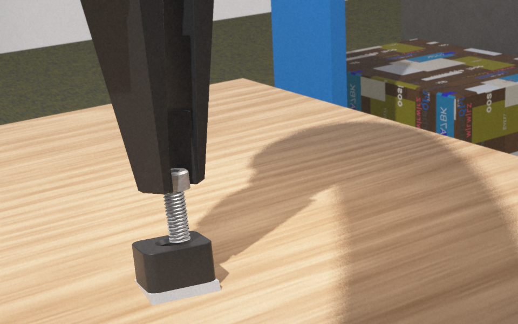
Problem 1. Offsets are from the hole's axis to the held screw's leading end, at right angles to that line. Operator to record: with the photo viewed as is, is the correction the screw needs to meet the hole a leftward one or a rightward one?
Leftward
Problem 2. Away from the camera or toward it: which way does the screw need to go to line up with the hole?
away
